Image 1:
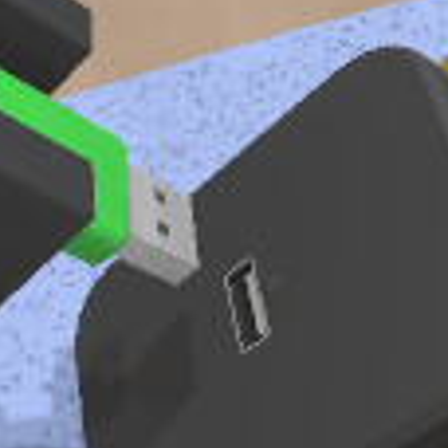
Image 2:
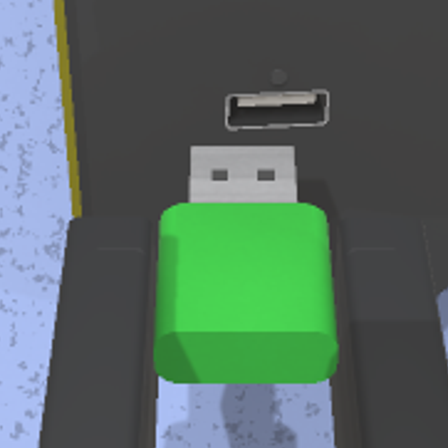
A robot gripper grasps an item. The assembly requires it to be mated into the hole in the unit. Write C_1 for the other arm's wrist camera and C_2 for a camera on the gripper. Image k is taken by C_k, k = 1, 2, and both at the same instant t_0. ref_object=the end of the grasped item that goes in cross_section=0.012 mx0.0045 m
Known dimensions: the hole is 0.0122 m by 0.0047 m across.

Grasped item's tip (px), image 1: [184, 241]
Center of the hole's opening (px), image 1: [246, 304]
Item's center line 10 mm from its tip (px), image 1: [122, 208]
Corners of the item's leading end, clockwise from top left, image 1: [169, 216], [191, 197], [200, 267], [176, 287]
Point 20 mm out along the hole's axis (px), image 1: [127, 256]
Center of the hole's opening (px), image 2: [277, 110]
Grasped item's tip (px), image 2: [242, 159]
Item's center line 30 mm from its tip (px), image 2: [245, 344]
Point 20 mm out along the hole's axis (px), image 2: [297, 214]
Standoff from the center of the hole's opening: 11 mm
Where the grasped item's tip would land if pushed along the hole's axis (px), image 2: [234, 105]
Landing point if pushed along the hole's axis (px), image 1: [244, 267]
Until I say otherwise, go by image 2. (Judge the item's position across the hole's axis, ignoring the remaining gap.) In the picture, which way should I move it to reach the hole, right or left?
right
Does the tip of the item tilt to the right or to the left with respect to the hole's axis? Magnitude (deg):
Right, 5°
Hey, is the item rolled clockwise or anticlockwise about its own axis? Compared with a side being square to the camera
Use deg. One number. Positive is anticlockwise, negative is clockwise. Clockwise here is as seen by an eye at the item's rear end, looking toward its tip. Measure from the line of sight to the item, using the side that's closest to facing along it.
-1
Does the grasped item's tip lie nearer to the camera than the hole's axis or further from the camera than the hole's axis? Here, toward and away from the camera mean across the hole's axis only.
Nearer
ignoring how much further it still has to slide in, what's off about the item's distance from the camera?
it's too close
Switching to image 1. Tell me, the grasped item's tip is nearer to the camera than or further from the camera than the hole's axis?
Further
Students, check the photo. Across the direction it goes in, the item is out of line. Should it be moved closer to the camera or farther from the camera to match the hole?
Closer
